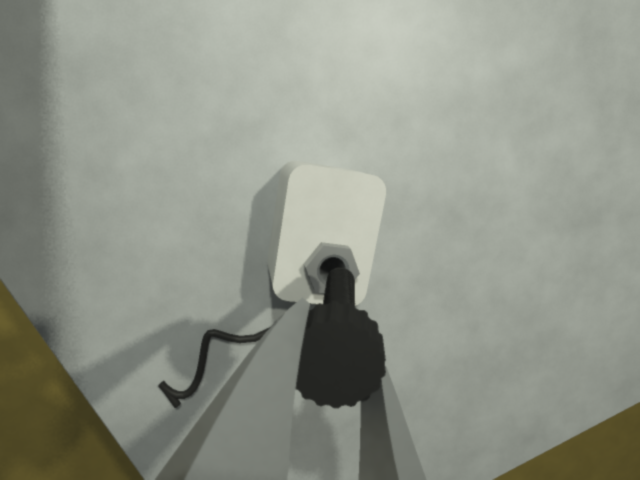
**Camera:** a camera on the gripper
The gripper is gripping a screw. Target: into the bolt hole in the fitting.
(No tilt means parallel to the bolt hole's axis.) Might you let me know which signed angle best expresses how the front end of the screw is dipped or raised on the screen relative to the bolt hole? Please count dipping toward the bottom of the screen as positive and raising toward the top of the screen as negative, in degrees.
-4.5°

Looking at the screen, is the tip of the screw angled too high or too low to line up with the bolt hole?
Too high

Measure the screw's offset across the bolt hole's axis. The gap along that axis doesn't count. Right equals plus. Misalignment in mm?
-3.0 mm

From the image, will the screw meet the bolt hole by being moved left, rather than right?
No

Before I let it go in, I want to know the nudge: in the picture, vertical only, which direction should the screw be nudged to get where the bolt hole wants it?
Down

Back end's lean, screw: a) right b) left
b
